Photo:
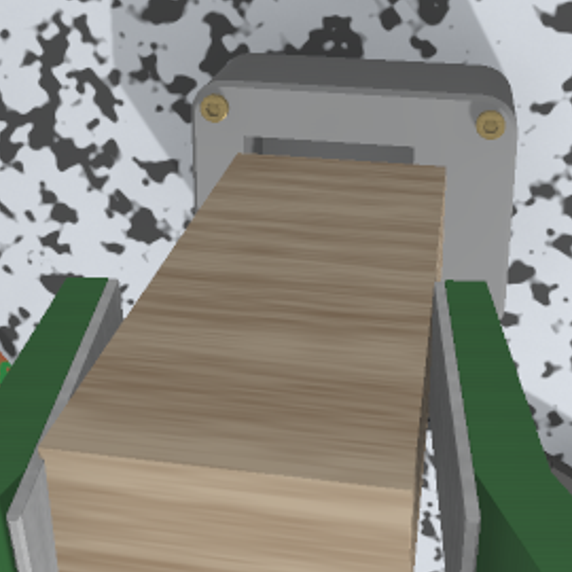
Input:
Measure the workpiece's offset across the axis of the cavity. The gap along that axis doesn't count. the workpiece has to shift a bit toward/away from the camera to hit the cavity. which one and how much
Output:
away, 11.4 mm
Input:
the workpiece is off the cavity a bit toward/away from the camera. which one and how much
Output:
toward, 11.4 mm
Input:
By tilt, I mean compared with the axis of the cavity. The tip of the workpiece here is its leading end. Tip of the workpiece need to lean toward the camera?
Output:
No
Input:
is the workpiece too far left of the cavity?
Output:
no
